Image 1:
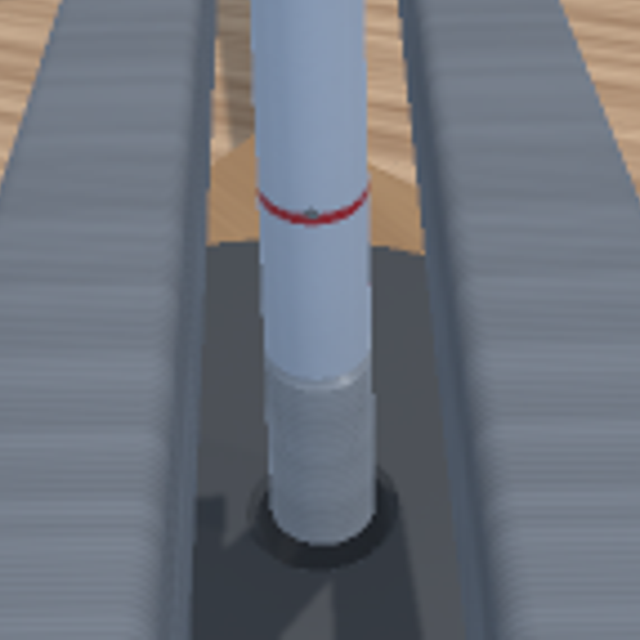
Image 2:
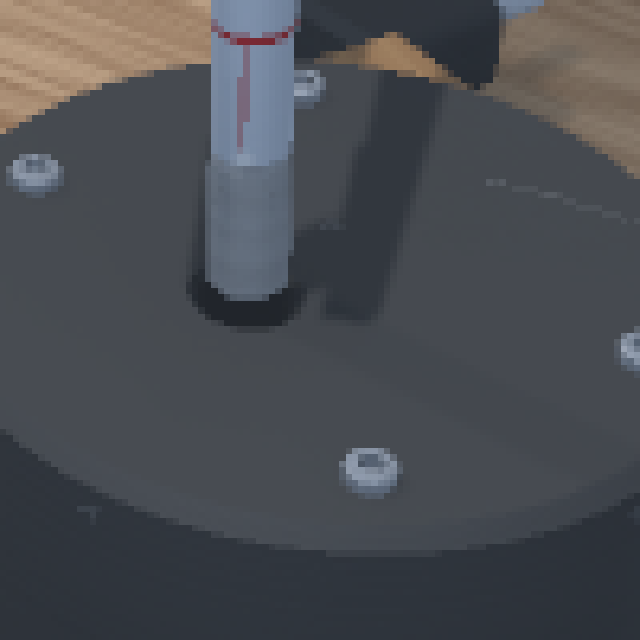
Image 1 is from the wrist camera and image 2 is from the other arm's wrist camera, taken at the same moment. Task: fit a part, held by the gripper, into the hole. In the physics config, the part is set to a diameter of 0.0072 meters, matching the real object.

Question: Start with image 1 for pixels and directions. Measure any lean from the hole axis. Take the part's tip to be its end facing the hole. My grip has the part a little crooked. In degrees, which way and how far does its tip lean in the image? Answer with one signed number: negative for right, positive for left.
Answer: 4°
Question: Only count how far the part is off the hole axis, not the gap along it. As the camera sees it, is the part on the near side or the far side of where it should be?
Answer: the near side
